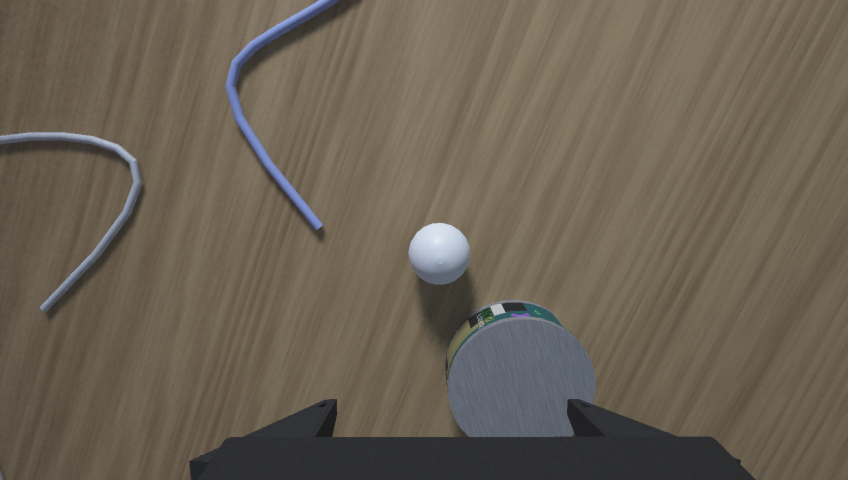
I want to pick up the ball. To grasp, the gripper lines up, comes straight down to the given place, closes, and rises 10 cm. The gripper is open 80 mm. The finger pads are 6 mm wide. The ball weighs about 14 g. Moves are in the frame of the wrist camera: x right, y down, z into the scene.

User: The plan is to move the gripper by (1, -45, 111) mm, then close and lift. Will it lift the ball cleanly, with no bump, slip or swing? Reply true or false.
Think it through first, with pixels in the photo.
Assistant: Open fingertips: (373, 261) and (512, 262)
Their height above the table: 20 mm
Way in: clear.
The fingers overlap it by 16 mm from their tips.
Width at the pads: 34 mm
Once gripped, the pads press on it about 15° from head-on.
Weight: about 14 g
Center of mass: (439, 253), 4 mm horizontally from the middle of where it's gripped
The pads can hold that.
Answer: true

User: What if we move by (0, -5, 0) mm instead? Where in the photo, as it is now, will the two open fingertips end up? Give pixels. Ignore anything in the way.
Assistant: (337, 391) and (567, 391)

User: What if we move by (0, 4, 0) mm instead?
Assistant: (337, 417) and (567, 417)

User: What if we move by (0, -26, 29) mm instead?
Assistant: (349, 318) and (546, 318)

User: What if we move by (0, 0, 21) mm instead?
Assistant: (346, 387) and (551, 387)

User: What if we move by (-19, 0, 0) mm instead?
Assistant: (283, 406) and (513, 406)

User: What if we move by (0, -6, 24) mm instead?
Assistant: (347, 369) and (549, 369)
